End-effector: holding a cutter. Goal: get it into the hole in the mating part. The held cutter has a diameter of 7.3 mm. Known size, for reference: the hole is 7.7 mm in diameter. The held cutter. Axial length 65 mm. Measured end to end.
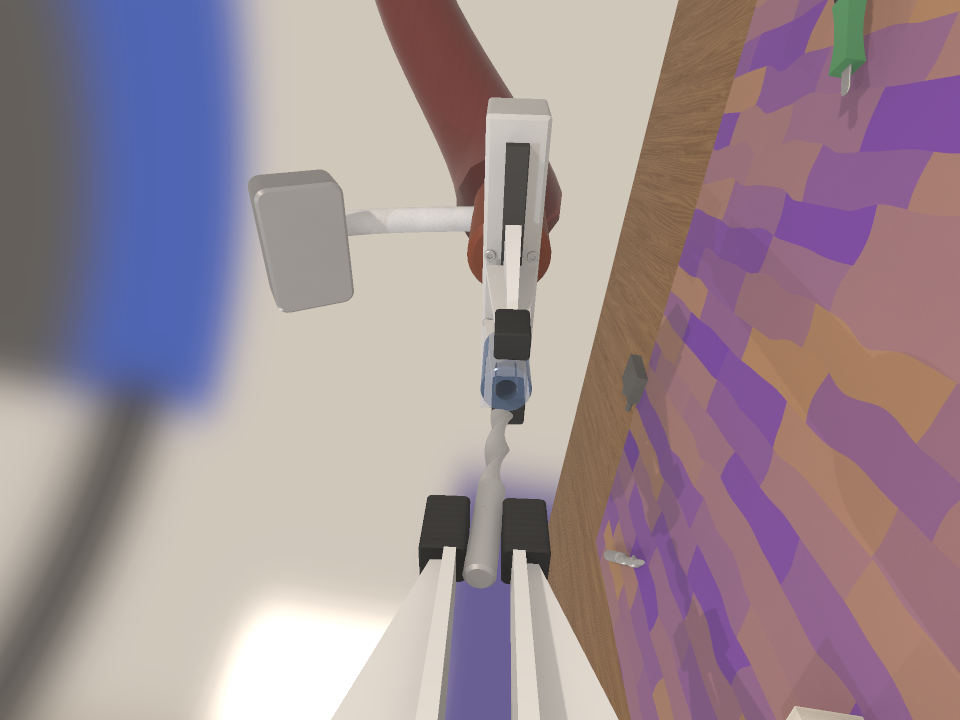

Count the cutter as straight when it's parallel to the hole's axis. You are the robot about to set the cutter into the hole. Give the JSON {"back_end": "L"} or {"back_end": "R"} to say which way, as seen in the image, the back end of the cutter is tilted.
{"back_end": "L"}
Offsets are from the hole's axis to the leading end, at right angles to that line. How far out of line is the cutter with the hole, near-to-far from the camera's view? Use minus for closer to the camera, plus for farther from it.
+5 mm
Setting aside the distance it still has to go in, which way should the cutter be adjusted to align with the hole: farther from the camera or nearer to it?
Nearer
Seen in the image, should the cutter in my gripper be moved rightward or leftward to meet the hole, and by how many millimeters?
Rightward, 1 mm
